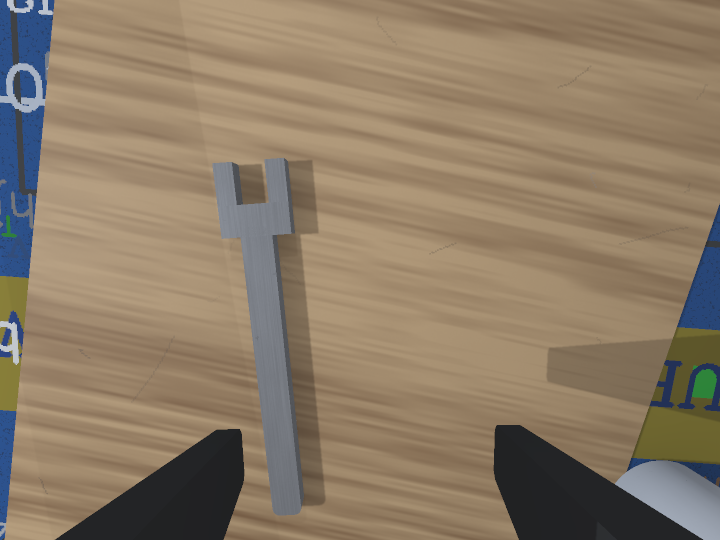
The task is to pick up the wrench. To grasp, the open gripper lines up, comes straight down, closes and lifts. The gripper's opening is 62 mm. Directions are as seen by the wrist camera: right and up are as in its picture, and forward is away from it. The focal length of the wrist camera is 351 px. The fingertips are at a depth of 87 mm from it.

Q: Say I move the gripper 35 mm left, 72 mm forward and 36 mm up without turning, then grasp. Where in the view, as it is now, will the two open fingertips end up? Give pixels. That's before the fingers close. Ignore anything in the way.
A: (218, 290) and (354, 287)

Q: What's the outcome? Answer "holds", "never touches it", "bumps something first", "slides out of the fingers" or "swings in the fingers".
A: holds
